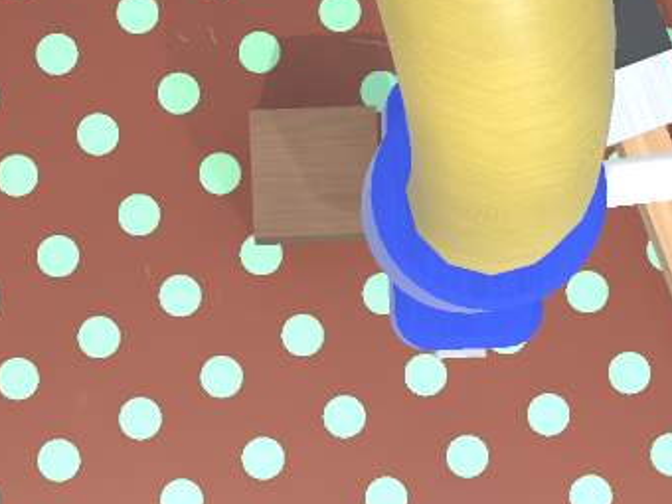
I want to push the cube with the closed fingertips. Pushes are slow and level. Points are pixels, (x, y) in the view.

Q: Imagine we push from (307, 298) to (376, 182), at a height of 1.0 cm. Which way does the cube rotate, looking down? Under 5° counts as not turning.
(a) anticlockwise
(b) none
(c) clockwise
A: a
